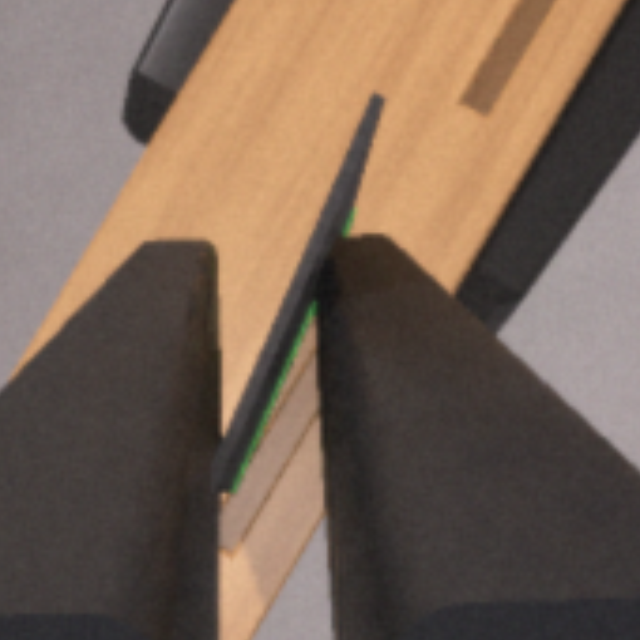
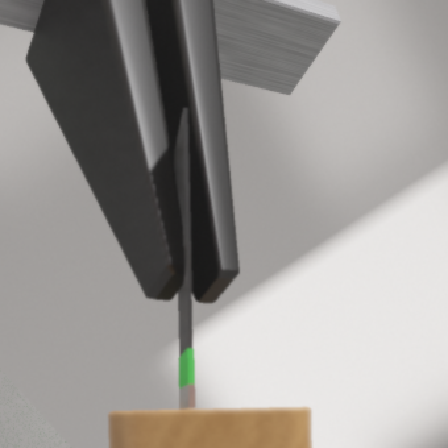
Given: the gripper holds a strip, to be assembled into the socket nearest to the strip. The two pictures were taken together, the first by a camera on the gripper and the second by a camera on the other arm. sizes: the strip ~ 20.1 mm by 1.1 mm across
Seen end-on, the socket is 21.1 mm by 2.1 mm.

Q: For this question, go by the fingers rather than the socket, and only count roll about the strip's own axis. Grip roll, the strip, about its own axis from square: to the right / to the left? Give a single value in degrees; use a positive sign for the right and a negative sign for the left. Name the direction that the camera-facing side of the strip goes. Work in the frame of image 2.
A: -25

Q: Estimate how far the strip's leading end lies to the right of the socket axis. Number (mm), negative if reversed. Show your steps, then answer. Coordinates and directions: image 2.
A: Tip at [187, 408], socket at [174, 413]
Gap along the axis ≈ 0.8 mm
Pushed straight in, it lands at [187, 413]
Its miss has a component of 13.0 px to the right
Scale that way ≈ 5.41 px/mm
Offset = 13.0 / 5.41 = 2.4 mm
Answer: 2.4

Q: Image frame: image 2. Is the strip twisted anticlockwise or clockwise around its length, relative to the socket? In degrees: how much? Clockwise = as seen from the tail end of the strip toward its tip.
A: Anticlockwise, 7°
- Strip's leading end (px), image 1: [286, 357]
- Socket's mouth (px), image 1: [295, 415]
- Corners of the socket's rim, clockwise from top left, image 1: [358, 277], [384, 292], [231, 554], [205, 539]
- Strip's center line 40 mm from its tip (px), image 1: [292, 308]
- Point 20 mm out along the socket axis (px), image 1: [298, 403]
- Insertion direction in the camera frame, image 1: [0.00, 0.07, 1.00]
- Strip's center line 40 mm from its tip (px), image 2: [181, 184]
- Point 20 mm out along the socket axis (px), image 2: [171, 305]
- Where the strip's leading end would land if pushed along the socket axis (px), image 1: [286, 358]
